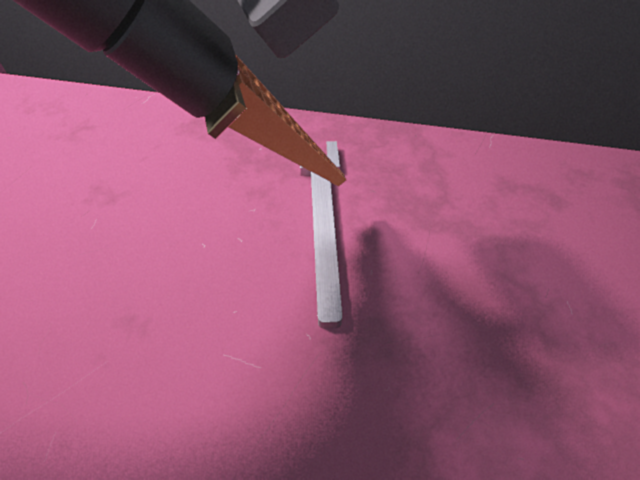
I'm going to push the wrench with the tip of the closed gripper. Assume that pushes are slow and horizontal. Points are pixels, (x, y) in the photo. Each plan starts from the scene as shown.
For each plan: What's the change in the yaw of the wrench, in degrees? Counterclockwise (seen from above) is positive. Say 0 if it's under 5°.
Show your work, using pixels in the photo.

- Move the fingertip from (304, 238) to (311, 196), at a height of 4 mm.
Center of mass: (322, 211)
Looking along the push, its line passes 12 mm left of the center of mass.
The fingertip meets that side 82° from head-on, so it slides along it, and the force ends up near the center of mass.
Answer: 0

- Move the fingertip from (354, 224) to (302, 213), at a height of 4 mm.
Center of mass: (322, 211)
Looking along the push, its line passes 6 mm left of the center of mass.
Pushing on the left turns it clockwise.
Answer: -20

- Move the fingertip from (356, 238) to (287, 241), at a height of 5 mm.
Center of mass: (322, 211)
Looking along the push, its line passes 31 mm left of the center of mass.
Pushing on the left turns it clockwise.
Answer: -28

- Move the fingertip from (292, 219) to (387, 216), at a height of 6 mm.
Center of mass: (322, 211)
Looking along the push, its line passes 9 mm right of the center of mass.
Pushing on the right turns it counterclockwise.
Answer: 35

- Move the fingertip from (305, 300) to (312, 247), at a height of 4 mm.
Center of mass: (322, 211)
Looking along the push, its line passes 4 mm left of the center of mass.
That leaves almost no lever to turn it.
Answer: 0
